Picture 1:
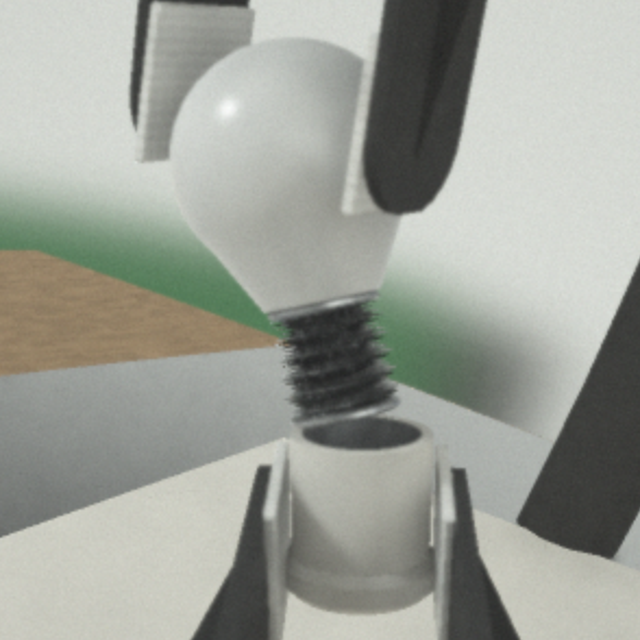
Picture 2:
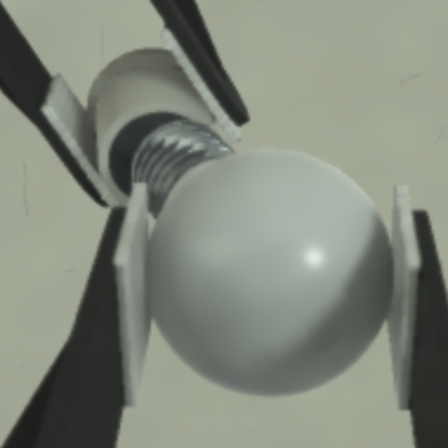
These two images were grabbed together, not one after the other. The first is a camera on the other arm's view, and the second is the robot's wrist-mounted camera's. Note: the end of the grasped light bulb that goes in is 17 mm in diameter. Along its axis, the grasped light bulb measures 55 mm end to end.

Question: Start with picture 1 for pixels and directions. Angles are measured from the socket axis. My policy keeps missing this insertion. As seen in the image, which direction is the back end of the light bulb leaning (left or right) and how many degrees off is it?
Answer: Left, 12 degrees

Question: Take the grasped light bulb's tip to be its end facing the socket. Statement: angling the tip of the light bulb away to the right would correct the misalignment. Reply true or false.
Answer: false

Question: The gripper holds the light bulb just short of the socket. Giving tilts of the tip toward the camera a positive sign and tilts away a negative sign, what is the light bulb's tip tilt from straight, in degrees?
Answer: +9°

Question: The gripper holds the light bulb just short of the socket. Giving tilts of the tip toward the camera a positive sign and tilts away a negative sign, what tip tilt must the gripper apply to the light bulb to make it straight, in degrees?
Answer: -9°

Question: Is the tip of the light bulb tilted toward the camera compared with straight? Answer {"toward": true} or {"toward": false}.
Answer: {"toward": true}

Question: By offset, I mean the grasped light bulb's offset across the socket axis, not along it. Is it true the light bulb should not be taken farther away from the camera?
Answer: Yes

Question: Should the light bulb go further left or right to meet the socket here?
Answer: right

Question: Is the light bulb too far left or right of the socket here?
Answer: left

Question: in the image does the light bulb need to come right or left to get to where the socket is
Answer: right
